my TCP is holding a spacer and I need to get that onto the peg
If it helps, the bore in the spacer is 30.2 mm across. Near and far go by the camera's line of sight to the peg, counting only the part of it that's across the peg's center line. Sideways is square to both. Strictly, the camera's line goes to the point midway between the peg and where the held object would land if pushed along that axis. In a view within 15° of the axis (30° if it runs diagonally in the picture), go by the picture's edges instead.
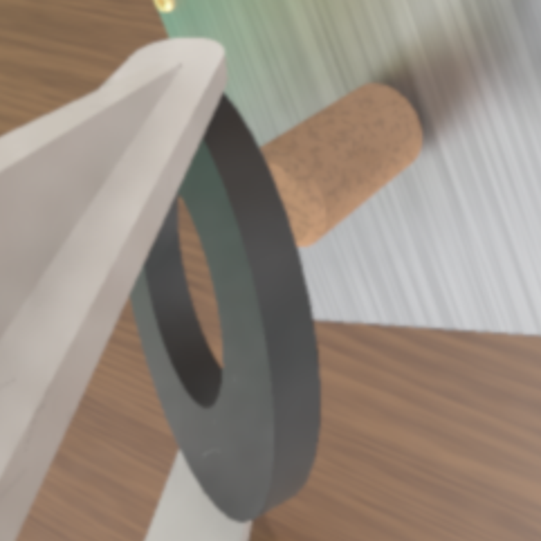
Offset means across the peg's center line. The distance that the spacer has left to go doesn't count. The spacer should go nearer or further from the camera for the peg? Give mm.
Further, 23 mm.

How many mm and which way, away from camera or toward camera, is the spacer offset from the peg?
23 mm toward the camera.

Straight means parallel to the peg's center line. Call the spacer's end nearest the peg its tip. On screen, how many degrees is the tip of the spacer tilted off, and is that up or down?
18°, down

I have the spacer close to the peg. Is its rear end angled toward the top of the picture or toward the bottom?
Top

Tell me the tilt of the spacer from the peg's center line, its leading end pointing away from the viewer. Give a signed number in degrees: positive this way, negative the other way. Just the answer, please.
-12

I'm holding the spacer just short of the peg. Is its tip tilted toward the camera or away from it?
Toward the camera.

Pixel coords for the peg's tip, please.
(275, 202)

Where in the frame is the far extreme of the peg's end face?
(254, 218)

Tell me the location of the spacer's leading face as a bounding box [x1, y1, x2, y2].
[149, 67, 322, 497]

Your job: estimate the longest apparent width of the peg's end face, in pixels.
90 px

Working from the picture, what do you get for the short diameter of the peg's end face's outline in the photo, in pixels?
55 px

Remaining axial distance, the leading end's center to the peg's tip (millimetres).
30 mm

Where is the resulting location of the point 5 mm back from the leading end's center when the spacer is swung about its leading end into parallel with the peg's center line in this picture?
(188, 295)

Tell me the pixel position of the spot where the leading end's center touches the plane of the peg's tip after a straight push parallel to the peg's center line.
(354, 170)
